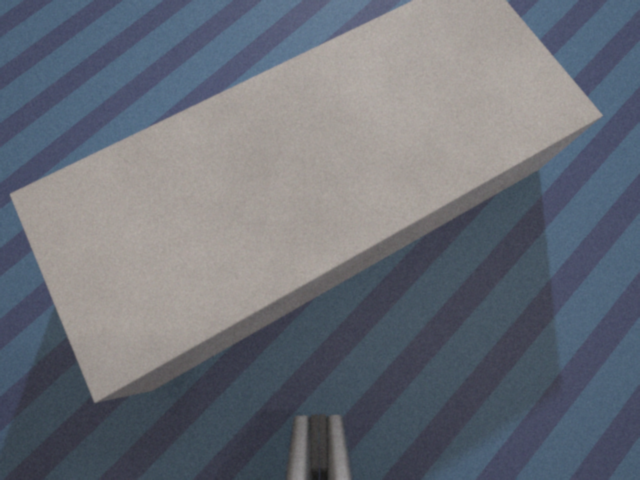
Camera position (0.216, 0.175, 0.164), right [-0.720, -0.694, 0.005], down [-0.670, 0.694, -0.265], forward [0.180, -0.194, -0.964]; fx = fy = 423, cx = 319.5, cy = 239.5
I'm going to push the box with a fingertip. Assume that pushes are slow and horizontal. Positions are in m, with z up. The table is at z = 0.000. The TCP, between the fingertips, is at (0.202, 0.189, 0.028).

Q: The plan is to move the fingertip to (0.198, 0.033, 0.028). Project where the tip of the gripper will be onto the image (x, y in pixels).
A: (620, 101)

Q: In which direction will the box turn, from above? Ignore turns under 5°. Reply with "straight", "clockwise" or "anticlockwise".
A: straight

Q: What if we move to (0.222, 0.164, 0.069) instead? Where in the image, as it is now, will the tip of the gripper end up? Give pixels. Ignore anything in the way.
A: (333, 298)
